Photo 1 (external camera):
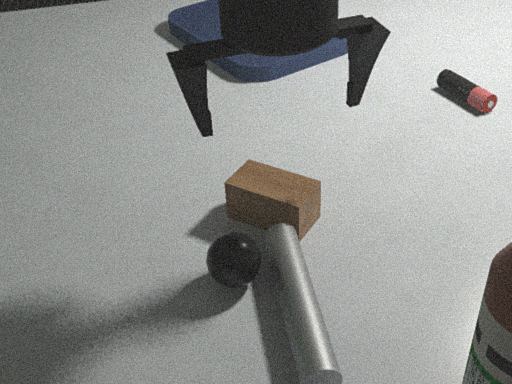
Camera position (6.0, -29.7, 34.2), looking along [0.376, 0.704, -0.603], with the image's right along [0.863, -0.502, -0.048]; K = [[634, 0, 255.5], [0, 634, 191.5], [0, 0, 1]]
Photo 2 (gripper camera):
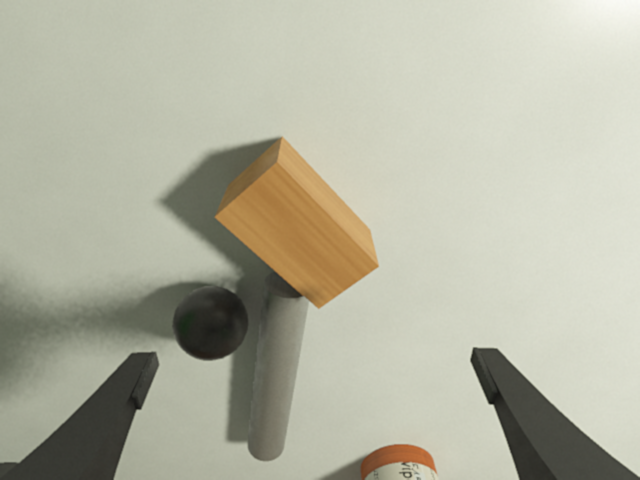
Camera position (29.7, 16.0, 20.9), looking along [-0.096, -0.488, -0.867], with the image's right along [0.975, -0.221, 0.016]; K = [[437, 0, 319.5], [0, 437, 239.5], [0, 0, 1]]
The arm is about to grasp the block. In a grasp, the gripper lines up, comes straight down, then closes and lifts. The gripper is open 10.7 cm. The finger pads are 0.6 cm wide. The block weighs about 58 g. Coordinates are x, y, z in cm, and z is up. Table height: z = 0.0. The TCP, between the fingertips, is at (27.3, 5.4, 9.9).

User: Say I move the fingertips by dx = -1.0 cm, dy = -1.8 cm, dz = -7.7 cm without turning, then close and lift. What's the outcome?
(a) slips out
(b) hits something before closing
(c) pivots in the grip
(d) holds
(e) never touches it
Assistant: a

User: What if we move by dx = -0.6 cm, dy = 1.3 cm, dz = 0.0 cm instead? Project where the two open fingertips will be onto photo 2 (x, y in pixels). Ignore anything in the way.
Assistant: (126, 332) and (451, 328)

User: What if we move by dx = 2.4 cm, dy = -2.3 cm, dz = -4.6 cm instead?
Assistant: (259, 310) and (495, 307)

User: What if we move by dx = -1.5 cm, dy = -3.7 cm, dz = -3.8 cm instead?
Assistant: (185, 359) and (416, 356)
